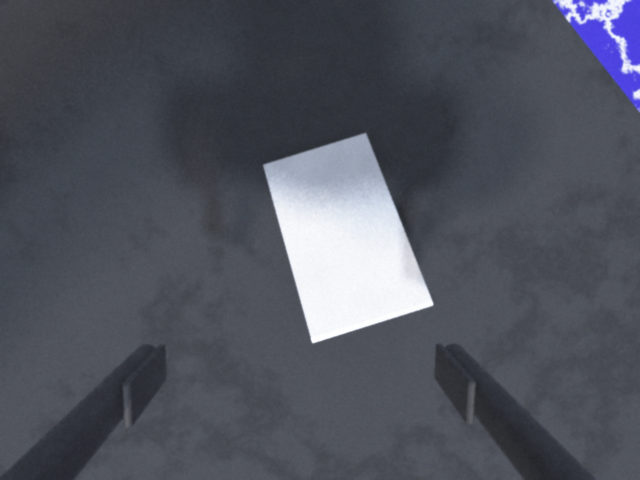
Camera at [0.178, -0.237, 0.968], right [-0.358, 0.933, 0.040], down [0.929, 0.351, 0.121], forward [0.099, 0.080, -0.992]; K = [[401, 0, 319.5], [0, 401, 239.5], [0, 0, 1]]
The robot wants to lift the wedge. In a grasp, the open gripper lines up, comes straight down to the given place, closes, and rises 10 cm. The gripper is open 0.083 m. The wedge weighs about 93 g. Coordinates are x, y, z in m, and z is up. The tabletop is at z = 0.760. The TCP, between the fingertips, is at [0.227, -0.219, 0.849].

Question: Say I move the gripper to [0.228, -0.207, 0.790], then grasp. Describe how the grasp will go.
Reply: It slips out as the fingers close.

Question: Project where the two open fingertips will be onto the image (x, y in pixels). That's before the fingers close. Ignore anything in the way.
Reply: [236, 315] and [416, 315]

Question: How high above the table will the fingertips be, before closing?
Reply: 0.030 m
